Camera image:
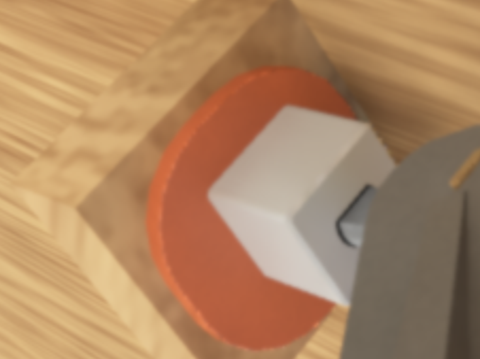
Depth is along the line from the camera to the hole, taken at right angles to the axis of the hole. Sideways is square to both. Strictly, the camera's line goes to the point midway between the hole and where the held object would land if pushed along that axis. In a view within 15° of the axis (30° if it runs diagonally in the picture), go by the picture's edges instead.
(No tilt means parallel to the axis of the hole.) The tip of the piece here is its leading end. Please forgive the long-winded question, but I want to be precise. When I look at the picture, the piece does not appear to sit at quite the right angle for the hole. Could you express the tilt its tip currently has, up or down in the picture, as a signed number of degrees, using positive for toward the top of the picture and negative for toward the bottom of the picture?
-5°

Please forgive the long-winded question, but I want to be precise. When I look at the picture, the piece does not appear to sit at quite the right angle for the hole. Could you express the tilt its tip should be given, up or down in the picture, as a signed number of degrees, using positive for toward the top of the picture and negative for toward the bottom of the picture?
+5°

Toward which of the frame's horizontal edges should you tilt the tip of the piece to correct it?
Toward the top edge

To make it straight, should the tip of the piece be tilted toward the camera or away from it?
The tip should be tilted 12° toward the camera.

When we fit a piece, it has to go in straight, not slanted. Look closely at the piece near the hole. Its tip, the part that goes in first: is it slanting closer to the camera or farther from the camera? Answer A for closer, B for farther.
B

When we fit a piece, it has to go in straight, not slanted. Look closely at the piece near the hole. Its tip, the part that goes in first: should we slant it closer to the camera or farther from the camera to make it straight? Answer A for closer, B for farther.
A
